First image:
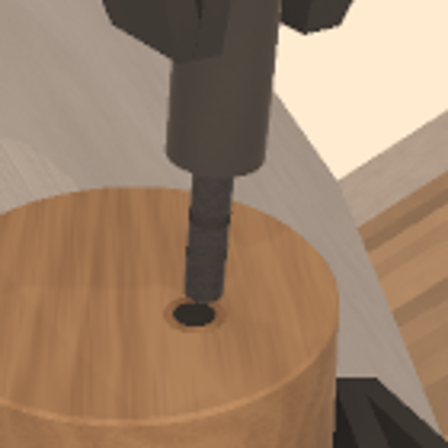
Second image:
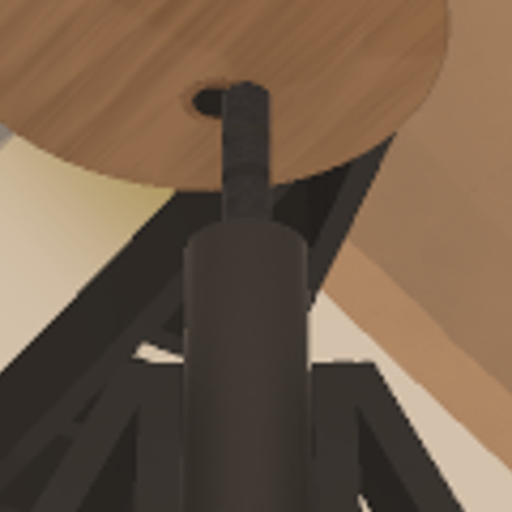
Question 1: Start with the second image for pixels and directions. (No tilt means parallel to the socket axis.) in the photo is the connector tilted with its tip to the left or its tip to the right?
left

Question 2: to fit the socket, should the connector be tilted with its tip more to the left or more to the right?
right

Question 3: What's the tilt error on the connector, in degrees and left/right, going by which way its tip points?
2.9° left

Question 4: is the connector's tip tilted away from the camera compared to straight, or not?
no

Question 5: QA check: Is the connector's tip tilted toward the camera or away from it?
The tip is tilted 3.3° toward the camera.

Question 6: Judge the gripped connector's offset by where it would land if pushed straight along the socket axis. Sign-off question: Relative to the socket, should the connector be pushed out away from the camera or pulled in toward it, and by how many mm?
Out away from the camera, 2 mm

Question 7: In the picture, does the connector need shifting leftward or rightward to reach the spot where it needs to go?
It needs shifting leftward.

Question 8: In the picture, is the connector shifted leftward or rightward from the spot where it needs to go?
It's shifted rightward.

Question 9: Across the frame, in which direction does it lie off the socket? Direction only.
right
